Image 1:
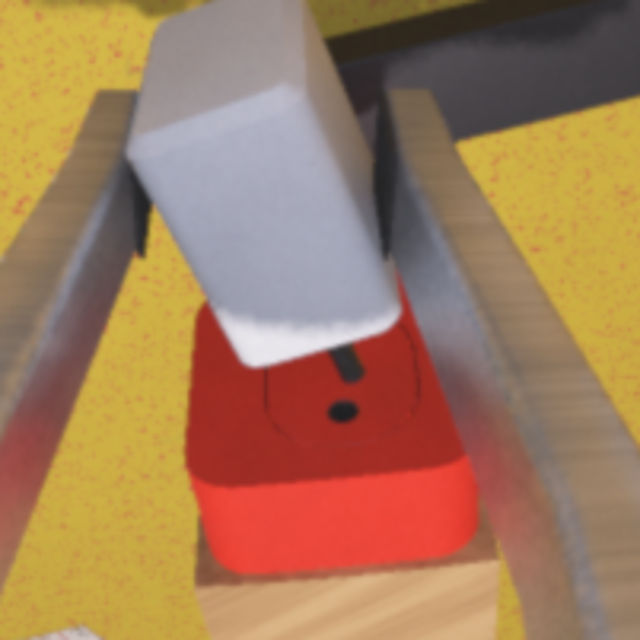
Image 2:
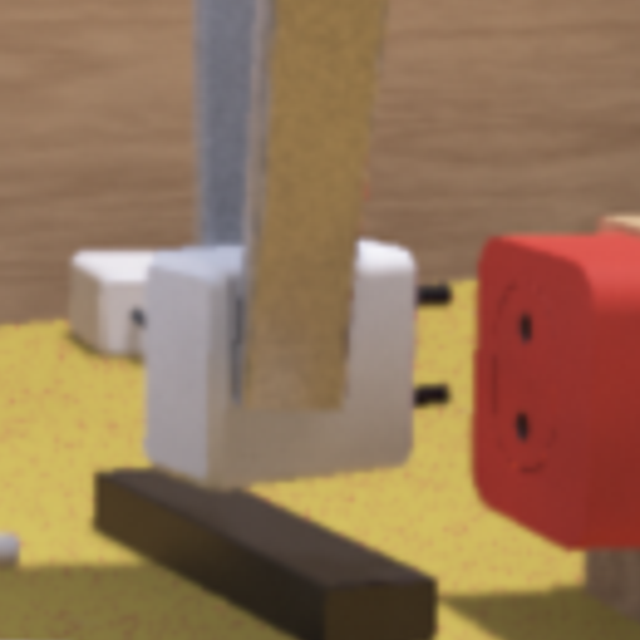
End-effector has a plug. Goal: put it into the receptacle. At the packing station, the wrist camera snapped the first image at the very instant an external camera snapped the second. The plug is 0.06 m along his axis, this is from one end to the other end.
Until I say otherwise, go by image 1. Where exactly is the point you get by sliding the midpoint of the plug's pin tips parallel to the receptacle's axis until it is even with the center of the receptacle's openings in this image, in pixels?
(357, 396)
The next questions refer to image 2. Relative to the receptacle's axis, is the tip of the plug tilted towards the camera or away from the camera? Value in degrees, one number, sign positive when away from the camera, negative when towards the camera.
14
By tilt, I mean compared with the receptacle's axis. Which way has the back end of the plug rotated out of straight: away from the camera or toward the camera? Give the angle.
Toward the camera, 14°
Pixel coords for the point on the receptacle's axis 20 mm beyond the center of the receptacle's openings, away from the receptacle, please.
(426, 379)
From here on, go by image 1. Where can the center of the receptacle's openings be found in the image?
(340, 374)
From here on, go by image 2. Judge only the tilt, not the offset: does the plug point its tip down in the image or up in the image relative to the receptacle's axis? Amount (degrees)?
up, 4°
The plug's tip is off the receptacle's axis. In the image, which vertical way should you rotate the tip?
Down
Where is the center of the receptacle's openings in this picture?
(524, 376)
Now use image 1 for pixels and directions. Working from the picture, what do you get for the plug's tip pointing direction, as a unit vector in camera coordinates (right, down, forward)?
[0.40, 0.80, 0.44]
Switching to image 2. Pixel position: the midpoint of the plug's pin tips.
(447, 344)
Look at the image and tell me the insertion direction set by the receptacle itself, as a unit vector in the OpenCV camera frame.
[0.96, 0.01, 0.29]
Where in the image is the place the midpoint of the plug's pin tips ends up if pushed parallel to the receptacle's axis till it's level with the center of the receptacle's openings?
(519, 343)
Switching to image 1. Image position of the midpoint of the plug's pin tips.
(351, 338)
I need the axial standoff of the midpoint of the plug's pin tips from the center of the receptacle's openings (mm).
14.8 mm
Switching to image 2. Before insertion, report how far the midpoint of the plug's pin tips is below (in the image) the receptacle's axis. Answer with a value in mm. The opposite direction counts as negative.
-6.5
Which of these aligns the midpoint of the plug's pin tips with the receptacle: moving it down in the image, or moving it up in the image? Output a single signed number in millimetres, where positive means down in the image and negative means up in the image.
6.5
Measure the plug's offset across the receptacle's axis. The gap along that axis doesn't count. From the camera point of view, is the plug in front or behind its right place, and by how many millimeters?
Behind, 1.8 mm
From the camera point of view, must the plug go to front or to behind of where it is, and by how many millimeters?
To front, 1.8 mm
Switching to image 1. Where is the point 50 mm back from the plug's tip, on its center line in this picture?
(241, 107)
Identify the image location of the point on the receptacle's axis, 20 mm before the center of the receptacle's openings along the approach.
(330, 295)
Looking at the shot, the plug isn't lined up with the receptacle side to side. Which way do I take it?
Left
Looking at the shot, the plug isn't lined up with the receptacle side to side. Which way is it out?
Right
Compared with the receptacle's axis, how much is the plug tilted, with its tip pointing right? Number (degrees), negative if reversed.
14
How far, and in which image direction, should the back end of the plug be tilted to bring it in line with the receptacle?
14° to the right
